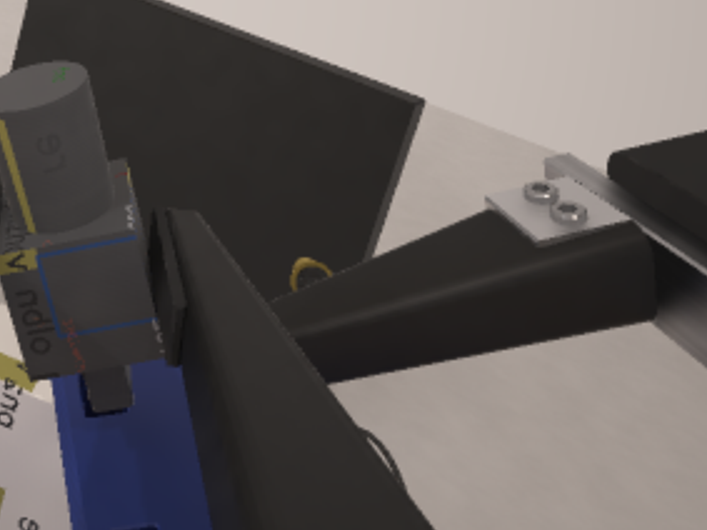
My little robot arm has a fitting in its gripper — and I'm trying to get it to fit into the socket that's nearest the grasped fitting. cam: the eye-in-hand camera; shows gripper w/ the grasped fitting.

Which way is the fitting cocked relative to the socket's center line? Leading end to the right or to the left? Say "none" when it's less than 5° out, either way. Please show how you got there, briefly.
Leading end at (112, 383)
30 mm back along its center line: (61, 196)
If it were straight, that would be at (87, 190)
The difference has a component of 26.7 px to the left
At about 7.44 px/mm, that's 26.7 / 7.44 = 3.6 mm
Its rear end leans asin(3.6 / 30) = 7° that way, so its leading end points to the right
=> right
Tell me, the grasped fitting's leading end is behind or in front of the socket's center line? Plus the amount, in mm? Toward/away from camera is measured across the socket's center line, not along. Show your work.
Leading end at (112, 383), socket at (101, 387)
Gap along the axis ≈ 5.8 mm
Pushed straight in, it lands at (116, 418)
Its miss has a component of 32.2 px toward the viewer
Scale that way ≈ 4.68 px/mm
Offset = 32.2 / 4.68 = 6.9 mm
=> 6.9 mm in front
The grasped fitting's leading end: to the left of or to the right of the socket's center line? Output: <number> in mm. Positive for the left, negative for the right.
-1.7
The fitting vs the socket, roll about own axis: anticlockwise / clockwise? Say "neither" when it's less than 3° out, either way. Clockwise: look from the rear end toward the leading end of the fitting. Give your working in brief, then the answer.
Across its leading end, its midline runs from (93, 386) to (131, 380)
Matched to the socket, that would run from (93, 388) to (131, 378)
So it's rolled about 7° clockwise
=> clockwise
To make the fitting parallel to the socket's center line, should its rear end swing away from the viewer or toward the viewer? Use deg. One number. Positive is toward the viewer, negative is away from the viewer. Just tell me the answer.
-1
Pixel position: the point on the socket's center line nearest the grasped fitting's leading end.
(97, 354)
